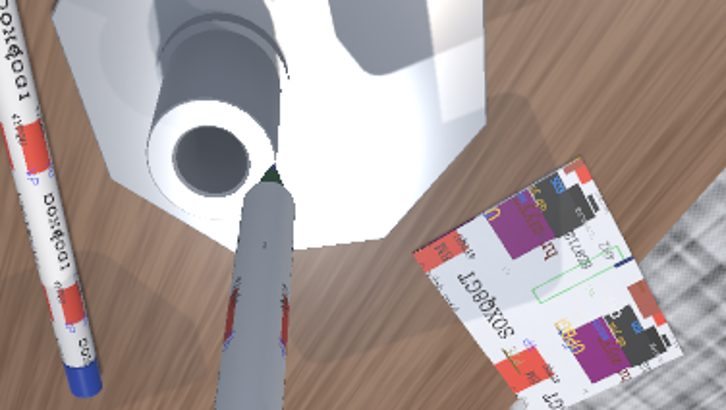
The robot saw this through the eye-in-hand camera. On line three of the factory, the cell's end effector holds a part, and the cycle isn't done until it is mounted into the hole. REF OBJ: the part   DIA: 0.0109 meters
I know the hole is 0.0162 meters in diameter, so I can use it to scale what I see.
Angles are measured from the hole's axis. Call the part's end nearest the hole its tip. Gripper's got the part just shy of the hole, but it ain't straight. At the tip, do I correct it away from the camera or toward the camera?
Toward

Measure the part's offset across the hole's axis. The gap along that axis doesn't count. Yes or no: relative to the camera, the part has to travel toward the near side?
No

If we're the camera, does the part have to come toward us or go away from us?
away from us
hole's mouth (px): (211, 162)
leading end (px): (273, 166)
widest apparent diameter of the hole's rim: 73 px
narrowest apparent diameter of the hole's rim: 64 px
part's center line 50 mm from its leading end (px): (259, 305)
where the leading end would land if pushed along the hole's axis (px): (274, 142)
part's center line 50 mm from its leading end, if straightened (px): (262, 312)
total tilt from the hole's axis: 2°
